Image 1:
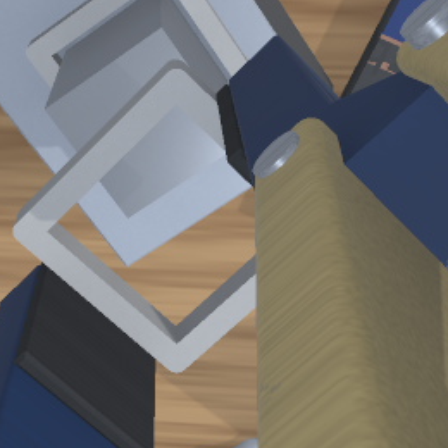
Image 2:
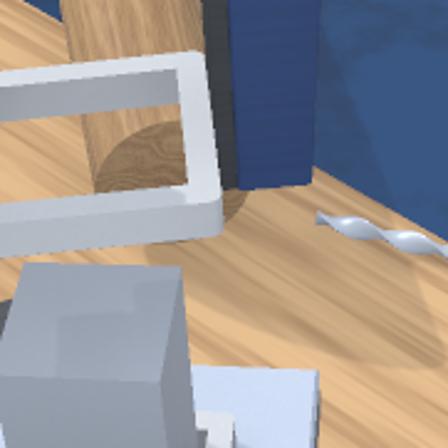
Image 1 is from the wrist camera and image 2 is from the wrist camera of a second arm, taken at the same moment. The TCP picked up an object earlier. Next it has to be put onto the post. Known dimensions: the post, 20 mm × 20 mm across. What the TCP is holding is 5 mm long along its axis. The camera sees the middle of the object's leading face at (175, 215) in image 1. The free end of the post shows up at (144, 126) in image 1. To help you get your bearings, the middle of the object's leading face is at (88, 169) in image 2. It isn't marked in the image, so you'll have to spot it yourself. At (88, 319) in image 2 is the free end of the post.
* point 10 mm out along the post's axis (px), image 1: (143, 148)
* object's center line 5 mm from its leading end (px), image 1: (176, 230)
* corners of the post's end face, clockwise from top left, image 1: (44, 109), (161, 27), (242, 143), (127, 218)
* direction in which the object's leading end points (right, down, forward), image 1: [-0.02, -0.40, 0.92]
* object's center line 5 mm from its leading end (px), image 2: (83, 134)
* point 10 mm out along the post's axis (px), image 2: (78, 256)
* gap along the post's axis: 16 mm
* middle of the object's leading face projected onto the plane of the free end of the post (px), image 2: (103, 274)
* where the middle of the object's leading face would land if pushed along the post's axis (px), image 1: (173, 172)
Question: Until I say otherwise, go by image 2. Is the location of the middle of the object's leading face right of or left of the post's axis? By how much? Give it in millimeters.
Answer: 3 mm right
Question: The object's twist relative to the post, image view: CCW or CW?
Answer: CCW
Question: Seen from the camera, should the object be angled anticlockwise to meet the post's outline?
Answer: No
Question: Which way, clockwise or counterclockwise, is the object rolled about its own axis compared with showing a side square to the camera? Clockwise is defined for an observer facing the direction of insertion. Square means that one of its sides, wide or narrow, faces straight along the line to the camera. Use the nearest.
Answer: clockwise
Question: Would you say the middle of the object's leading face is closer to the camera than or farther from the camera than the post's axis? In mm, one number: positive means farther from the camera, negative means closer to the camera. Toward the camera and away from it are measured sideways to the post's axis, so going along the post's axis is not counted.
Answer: 8
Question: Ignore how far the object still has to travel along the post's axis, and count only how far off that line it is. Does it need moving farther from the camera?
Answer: No.
